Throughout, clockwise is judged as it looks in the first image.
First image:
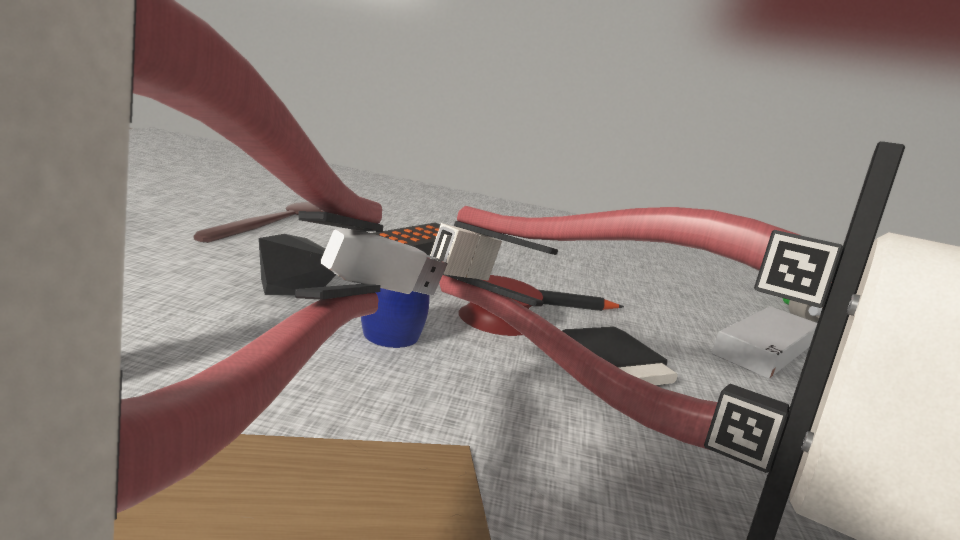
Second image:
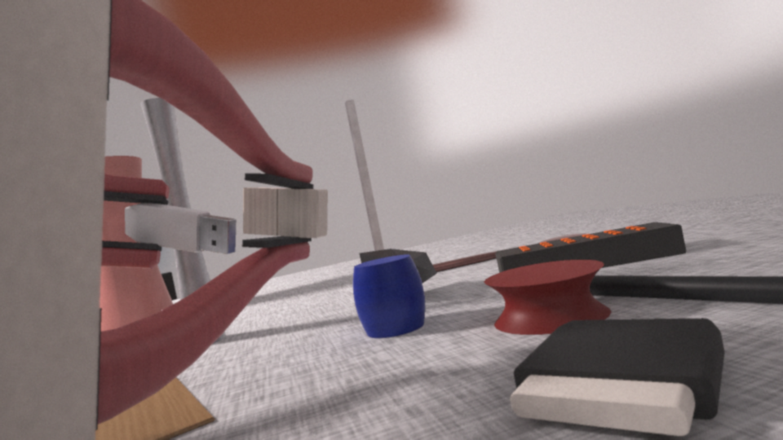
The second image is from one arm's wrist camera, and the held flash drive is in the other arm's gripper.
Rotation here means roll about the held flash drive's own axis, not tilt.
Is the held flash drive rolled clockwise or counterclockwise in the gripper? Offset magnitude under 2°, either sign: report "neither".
clockwise

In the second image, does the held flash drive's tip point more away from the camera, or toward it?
toward
